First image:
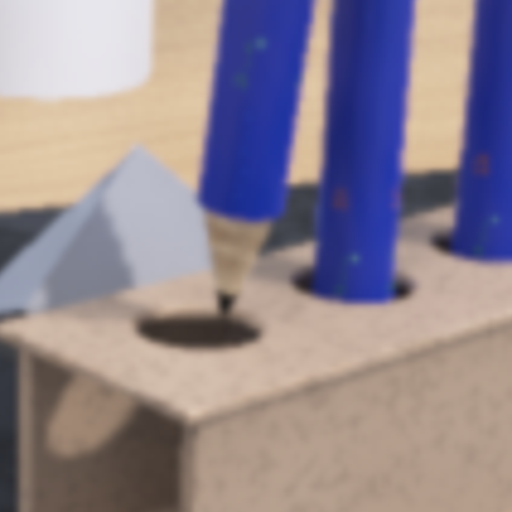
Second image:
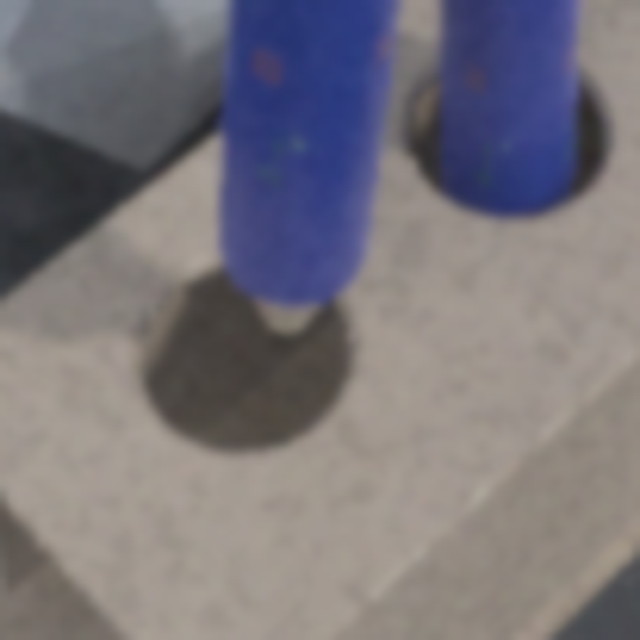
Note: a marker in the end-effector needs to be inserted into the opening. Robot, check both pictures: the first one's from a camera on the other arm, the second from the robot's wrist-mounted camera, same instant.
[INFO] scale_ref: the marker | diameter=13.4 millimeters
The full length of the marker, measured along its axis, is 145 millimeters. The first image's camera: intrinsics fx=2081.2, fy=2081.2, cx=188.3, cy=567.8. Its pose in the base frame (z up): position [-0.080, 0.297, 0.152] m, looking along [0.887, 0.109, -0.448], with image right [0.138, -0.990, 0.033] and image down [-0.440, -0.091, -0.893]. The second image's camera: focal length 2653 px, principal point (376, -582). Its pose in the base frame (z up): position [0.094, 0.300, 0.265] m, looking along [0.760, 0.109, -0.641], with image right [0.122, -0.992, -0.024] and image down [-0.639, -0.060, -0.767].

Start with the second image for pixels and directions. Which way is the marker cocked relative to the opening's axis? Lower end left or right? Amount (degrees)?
Left, 5°
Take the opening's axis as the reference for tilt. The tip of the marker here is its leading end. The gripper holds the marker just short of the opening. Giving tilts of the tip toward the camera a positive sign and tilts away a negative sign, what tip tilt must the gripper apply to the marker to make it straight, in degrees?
+5°
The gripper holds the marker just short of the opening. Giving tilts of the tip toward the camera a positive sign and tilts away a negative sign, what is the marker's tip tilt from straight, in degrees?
-5°
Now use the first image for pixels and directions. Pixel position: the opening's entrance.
(198, 326)
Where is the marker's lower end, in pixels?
(223, 315)
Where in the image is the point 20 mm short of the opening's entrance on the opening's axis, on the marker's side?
(203, 201)
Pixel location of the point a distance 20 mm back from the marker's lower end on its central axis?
(241, 194)
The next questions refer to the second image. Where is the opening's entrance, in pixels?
(244, 347)
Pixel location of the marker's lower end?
(284, 334)
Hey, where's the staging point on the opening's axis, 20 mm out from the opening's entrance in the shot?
(231, 223)
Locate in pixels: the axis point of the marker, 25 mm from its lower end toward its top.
(296, 198)
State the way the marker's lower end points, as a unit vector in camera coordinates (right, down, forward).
[-0.07, 0.71, 0.70]
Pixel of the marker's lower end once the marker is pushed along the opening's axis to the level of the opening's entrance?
(285, 345)
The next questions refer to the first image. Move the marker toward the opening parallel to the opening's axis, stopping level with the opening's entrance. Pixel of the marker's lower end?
(223, 326)
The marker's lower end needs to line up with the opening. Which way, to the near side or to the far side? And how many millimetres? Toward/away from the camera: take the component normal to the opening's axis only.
Near side, 0.1 mm
